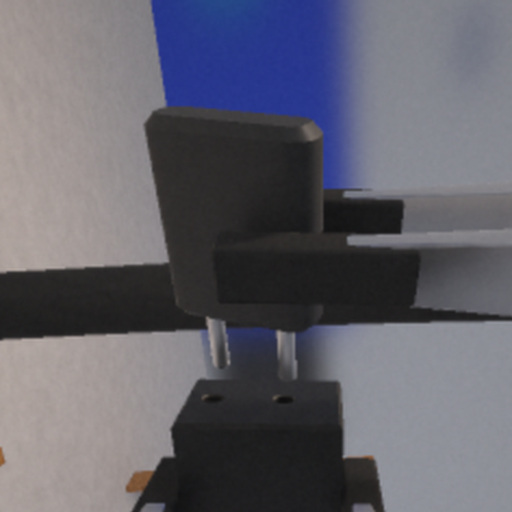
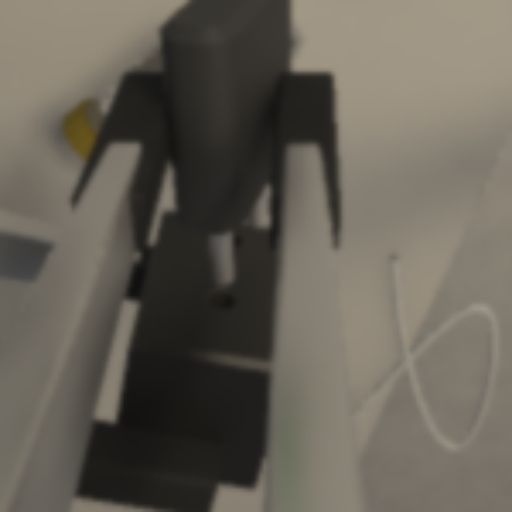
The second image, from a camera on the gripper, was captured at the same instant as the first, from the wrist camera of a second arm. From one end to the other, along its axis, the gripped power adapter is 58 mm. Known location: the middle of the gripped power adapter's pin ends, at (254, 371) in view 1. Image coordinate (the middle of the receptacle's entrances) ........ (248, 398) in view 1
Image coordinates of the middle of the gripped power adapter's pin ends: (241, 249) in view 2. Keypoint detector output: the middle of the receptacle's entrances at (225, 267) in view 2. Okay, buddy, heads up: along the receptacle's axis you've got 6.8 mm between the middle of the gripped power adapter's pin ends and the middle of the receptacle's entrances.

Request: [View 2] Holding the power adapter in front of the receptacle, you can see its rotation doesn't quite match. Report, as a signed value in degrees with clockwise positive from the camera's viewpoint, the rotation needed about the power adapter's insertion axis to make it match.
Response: -18 degrees
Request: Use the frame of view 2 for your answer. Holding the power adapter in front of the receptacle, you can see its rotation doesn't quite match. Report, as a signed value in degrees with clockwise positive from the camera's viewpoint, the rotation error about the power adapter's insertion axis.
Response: +18 degrees
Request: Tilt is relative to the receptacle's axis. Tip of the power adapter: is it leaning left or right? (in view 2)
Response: Right.
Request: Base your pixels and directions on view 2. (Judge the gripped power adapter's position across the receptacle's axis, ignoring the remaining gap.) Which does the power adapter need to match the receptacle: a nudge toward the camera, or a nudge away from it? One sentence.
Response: It needs a nudge away from the camera.
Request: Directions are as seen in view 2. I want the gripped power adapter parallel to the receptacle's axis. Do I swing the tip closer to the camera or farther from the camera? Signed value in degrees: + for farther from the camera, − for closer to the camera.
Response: -1
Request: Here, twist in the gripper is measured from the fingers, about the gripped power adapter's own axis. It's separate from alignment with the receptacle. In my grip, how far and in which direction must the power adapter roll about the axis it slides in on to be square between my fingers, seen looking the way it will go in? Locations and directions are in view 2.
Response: 18° counterclockwise
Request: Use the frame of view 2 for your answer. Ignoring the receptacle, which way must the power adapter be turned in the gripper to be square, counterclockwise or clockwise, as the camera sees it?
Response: It must be turned counterclockwise in the gripper.
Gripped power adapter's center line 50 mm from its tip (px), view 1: (235, 163)
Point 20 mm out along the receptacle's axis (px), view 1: (243, 324)
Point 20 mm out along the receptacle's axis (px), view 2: (242, 192)
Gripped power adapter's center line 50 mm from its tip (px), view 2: (231, 32)
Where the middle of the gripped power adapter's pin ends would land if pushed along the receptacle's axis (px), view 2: (235, 274)
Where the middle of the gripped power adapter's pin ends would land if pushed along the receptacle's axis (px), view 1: (255, 395)
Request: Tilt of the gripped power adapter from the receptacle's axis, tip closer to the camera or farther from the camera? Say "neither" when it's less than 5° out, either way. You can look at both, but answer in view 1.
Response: Farther
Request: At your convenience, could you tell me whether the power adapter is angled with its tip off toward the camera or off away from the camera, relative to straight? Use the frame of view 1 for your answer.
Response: Away
